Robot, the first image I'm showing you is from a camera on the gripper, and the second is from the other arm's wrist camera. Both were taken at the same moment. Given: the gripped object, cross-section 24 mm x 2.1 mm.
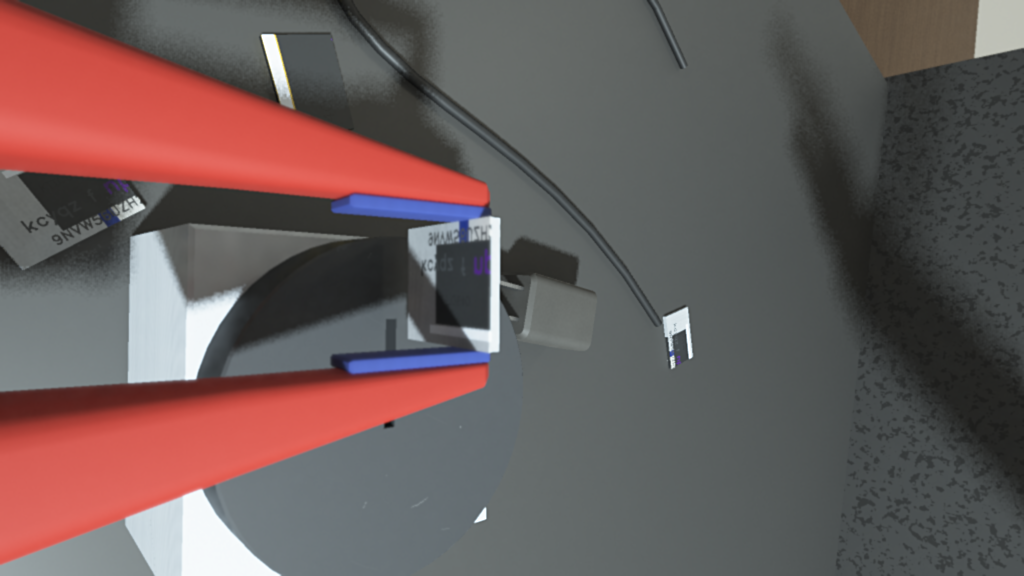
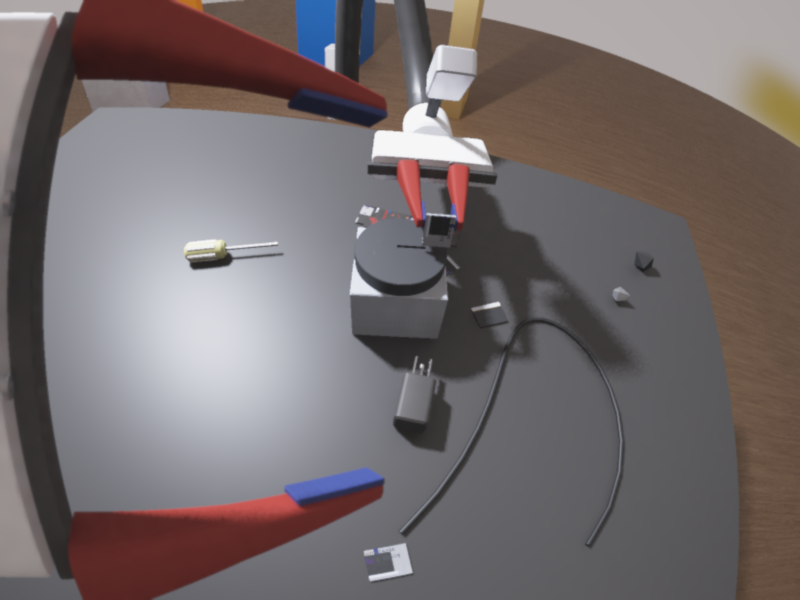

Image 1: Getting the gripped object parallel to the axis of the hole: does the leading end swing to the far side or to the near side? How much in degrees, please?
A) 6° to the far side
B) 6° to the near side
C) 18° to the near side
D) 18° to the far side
B
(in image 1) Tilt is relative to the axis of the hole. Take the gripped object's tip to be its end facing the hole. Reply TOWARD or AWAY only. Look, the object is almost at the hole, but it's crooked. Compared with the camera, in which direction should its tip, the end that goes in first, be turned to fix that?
TOWARD
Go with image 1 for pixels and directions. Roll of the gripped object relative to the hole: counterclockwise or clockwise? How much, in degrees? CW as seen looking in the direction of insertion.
counterclockwise, 1°
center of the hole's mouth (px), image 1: (390, 373)
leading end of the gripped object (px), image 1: (412, 284)
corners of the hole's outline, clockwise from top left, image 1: (385, 319), (396, 318), (394, 427), (383, 428)
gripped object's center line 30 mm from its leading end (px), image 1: (488, 284)
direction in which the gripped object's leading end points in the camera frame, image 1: [-0.60, -0.01, 0.80]
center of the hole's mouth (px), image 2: (411, 247)
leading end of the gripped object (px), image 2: (435, 245)
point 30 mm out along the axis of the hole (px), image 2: (414, 220)
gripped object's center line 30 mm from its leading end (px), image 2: (440, 217)
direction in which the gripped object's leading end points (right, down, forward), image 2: [-0.08, 0.68, 0.73]
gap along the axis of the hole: 5.2 mm
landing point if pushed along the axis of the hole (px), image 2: (435, 250)
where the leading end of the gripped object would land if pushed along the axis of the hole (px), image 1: (399, 283)
